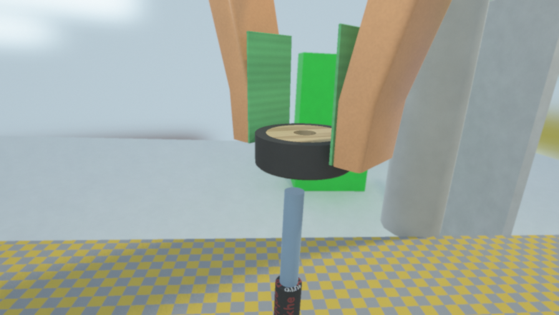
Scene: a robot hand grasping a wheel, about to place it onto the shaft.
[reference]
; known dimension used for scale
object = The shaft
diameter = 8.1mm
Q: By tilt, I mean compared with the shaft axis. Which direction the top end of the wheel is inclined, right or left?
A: It is inclined to the left.
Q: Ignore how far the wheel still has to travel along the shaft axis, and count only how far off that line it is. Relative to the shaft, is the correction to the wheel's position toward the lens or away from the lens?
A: Away from the lens
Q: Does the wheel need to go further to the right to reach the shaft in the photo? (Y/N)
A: N
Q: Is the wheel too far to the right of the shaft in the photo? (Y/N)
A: Y
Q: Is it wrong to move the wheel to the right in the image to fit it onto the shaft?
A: Yes
